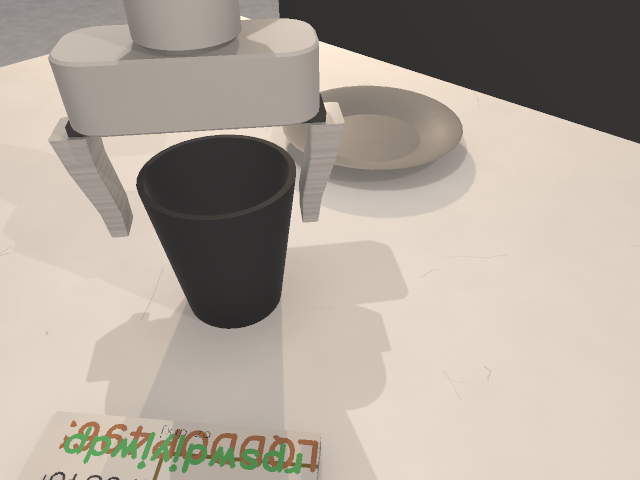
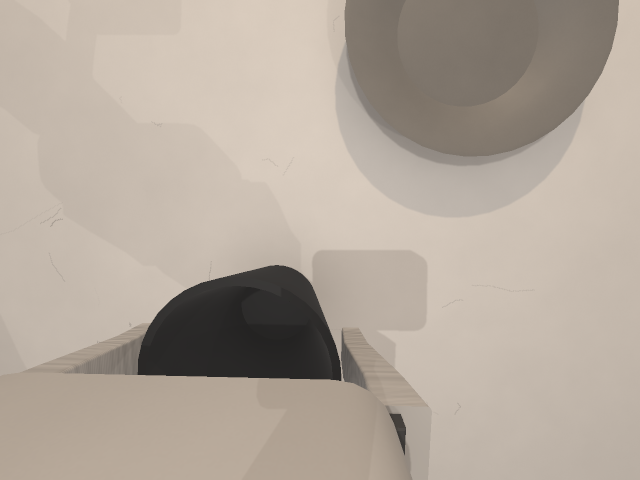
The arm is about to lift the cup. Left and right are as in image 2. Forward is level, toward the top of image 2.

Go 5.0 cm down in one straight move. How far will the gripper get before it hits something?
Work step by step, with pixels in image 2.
Path of the gripper's tip: [249, 342] to [269, 308]
Height above the table: 5.9 cm to 0.9 cm
After 3.1 cm, the body of the gripper hits the cup at [149, 390].
Answer: About 3.1 cm
